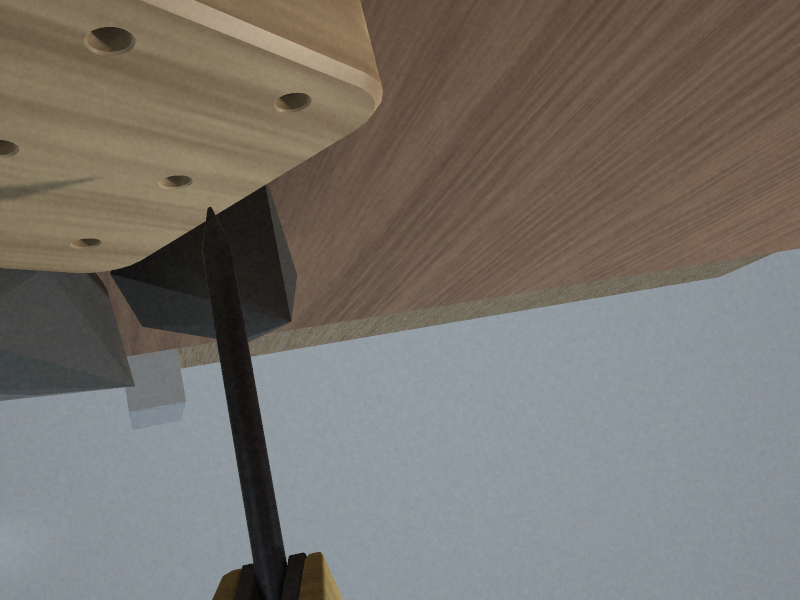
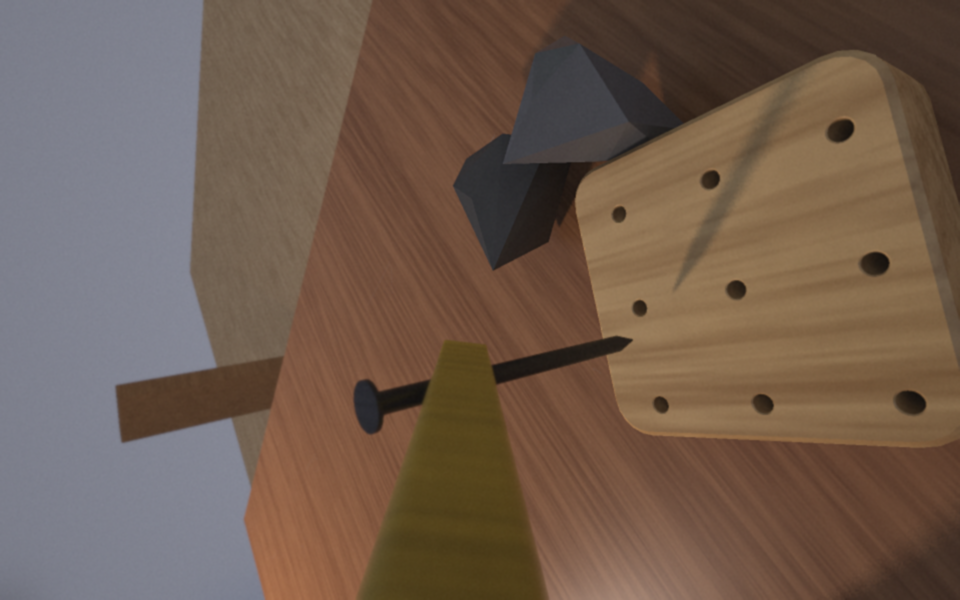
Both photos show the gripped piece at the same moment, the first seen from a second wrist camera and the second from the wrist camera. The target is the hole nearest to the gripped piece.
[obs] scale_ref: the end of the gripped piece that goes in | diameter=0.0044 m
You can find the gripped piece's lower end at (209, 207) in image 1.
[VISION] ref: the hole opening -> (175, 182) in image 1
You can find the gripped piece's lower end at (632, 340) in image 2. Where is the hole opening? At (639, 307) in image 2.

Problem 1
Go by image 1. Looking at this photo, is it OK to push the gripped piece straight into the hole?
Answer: Not yet. Shift the gripped piece 4.4 mm to the left and 7.0 mm away from the viewer. Then guide it straight in.
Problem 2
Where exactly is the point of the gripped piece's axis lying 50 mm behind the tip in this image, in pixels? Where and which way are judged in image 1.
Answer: (267, 546)
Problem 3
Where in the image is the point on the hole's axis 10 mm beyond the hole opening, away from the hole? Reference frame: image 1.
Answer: (186, 240)
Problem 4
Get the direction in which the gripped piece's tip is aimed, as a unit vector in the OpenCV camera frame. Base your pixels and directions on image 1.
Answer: [-0.21, -0.95, 0.22]
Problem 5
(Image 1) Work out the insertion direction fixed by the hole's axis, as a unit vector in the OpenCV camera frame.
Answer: [-0.23, -0.95, 0.21]
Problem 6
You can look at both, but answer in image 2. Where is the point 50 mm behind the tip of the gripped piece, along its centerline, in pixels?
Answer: (492, 375)
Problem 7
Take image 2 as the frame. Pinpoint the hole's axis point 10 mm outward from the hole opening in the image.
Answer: (617, 312)
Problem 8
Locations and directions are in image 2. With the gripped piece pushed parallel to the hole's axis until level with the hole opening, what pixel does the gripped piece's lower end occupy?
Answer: (648, 335)
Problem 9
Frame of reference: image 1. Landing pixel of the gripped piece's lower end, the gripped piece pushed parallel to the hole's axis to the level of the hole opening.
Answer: (200, 160)
